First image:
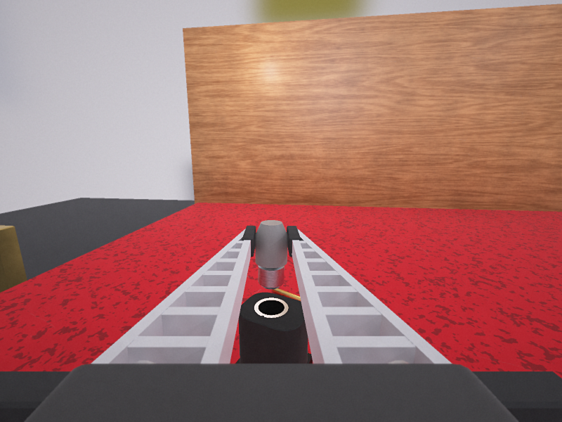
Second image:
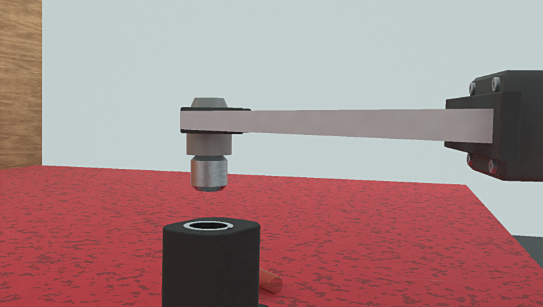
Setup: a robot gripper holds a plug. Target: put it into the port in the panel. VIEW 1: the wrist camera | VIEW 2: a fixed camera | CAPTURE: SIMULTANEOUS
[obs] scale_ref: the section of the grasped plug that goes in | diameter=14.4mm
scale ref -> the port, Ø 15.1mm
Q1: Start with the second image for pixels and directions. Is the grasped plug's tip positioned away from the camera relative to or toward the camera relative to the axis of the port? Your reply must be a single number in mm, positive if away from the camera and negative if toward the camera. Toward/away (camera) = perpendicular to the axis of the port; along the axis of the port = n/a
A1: 0
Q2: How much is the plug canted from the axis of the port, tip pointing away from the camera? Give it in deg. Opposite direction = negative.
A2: -0.5
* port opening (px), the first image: (271,307)
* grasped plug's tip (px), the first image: (271,284)
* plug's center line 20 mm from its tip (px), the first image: (271,251)
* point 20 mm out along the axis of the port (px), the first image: (271,275)
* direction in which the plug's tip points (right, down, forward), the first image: [-0.01, 0.98, 0.21]
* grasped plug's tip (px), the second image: (209,190)
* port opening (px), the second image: (208,225)
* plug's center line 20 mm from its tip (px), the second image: (209,138)
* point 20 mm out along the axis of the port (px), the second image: (209,174)
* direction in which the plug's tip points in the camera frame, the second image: [-0.01, 1.00, 0.06]
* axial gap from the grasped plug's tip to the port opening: 14 mm
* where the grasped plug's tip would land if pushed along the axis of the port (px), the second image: (208,225)
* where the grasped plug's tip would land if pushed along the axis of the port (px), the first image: (271,307)
